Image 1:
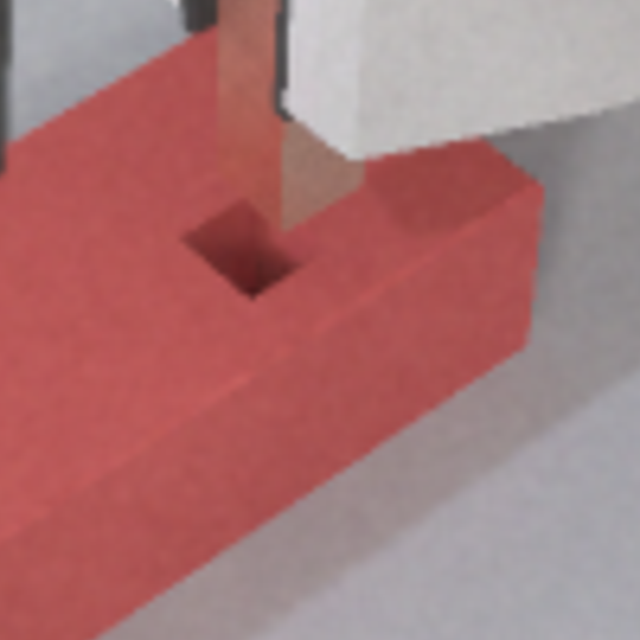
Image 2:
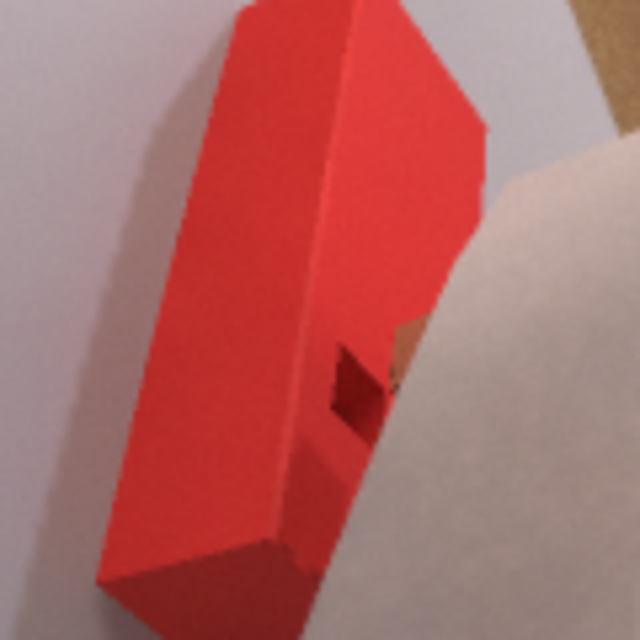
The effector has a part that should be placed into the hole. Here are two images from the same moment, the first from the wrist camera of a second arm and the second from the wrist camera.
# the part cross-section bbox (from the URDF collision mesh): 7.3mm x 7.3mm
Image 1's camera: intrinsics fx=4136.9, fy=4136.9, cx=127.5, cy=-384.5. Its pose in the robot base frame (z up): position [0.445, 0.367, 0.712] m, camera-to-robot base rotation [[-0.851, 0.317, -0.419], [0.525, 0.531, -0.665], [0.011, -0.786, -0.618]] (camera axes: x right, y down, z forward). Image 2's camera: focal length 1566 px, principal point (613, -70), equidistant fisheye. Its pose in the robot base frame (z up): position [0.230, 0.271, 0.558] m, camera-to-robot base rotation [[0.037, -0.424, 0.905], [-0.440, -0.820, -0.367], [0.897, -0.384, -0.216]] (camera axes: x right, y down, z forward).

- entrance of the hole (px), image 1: (254, 243)
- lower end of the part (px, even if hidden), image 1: (289, 180)
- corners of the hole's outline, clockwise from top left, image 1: (178, 238), (259, 188), (331, 248), (250, 300)
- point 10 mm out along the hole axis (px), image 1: (259, 144)
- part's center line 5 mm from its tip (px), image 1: (290, 135)
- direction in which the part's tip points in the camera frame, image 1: [0.01, 0.73, 0.69]
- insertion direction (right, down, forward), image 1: [-0.01, 0.79, 0.62]
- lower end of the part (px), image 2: (412, 387)
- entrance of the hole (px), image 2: (360, 400)
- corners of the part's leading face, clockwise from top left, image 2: (392, 337), (435, 384), (433, 437), (388, 390)
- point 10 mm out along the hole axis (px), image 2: (461, 367)
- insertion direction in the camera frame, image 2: [-0.90, 0.38, 0.22]
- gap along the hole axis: 6 mm
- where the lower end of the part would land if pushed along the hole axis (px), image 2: (350, 407)
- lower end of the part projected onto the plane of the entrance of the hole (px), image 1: (286, 242)
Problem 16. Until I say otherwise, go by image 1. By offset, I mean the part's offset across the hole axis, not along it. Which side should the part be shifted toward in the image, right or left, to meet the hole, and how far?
Left, 2 mm
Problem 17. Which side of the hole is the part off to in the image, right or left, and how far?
Right, 2 mm
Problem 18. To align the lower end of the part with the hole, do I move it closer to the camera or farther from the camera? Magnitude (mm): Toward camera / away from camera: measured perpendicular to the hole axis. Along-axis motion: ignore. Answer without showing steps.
0 mm
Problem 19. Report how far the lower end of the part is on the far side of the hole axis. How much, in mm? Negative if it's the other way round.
0
